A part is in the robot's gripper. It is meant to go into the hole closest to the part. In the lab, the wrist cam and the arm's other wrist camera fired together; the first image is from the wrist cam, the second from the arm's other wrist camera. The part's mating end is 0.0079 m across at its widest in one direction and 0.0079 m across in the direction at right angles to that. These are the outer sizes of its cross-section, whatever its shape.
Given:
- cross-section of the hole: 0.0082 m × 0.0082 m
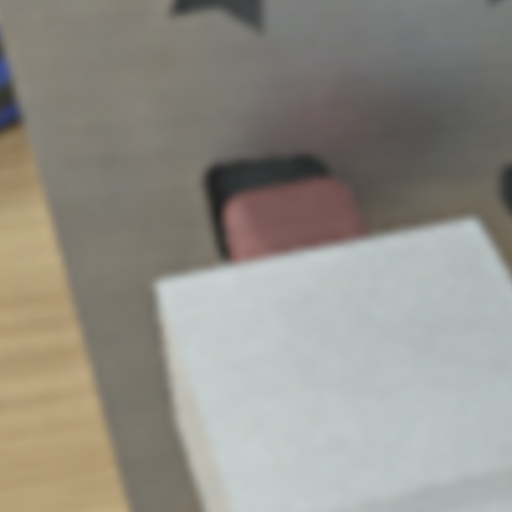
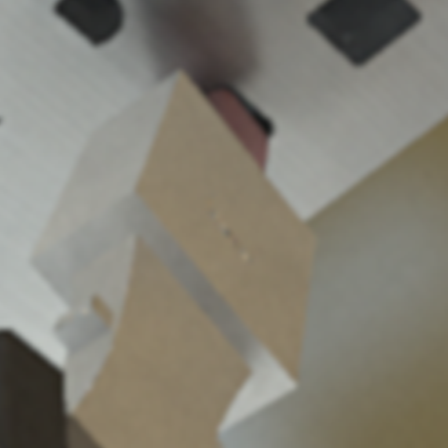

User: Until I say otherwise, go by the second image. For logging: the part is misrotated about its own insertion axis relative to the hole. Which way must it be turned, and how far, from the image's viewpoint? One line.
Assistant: counterclockwise 4 degrees
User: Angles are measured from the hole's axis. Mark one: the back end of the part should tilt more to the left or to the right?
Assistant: right
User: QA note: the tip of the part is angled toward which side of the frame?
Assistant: Right
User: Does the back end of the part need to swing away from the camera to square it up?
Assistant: Yes
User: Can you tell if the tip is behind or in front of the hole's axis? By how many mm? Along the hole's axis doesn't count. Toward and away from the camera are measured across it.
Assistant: 1.2 mm in front
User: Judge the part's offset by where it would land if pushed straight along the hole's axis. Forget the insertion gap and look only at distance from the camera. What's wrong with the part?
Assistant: Too close to the camera.
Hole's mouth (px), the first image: x=273, y=211
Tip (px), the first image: x=290, y=236
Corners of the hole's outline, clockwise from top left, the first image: x=197, y=163, x=326, y=151, x=345, y=257, x=221, y=269
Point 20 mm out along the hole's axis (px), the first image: x=239, y=400
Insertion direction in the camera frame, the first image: [-0.08, -0.54, 0.84]
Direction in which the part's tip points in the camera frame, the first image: [-0.37, -0.48, 0.79]
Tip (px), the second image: x=217, y=137
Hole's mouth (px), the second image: x=221, y=130
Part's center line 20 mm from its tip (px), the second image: x=188, y=235
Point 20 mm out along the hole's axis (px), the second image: x=244, y=269
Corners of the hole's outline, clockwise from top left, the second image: x=160, y=130, x=225, y=79, x=282, y=129, x=218, y=178
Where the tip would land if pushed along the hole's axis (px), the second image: x=214, y=120
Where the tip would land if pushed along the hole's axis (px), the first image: x=294, y=212
